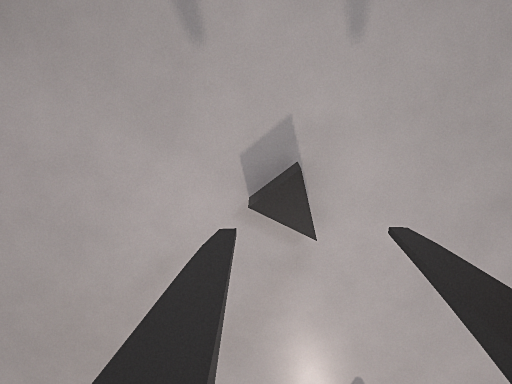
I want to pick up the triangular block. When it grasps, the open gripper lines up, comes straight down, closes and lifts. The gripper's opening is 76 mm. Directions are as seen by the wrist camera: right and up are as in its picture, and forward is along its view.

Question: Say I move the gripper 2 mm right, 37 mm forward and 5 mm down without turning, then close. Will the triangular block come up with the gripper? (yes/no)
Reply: no

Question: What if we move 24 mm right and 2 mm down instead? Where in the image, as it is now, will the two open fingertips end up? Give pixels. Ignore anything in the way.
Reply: (284, 235) and (437, 234)

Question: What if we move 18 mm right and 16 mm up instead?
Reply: (271, 198) and (423, 197)

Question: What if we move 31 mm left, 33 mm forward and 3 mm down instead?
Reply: (189, 228) and (312, 227)

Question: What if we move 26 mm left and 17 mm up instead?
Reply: (185, 196) and (336, 195)

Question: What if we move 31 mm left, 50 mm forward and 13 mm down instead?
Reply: (196, 239) and (307, 238)

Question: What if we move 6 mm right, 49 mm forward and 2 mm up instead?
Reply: (250, 217) and (363, 216)

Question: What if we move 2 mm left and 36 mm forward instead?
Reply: (237, 223) and (358, 222)
